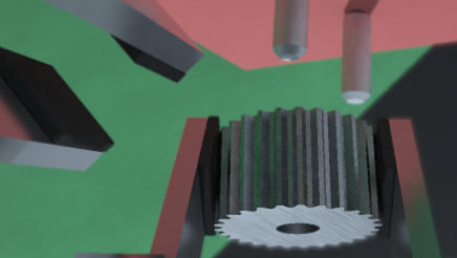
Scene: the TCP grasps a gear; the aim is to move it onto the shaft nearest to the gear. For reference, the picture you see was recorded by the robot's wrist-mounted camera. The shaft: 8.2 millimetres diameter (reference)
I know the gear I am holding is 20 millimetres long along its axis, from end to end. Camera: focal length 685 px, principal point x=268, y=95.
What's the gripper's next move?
Tilt the gear's tail end 3.4 degrees left and 9.0 degrees farther from the camera, pivoting on its leading end. Shift the gear 2.5 mm left and 2.5 mm farther from the camera. Then push it straight on.
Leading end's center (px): x=296, y=139
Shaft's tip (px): x=289, y=57
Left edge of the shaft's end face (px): x=279, y=57
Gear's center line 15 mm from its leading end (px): x=297, y=204
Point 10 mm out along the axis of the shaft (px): x=287, y=98
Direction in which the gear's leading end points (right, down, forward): [0.00, -0.90, 0.43]
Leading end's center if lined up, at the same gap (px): x=285, y=141
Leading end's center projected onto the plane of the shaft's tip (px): x=300, y=54
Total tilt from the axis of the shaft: 9.6 degrees
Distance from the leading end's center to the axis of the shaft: 3.5 mm
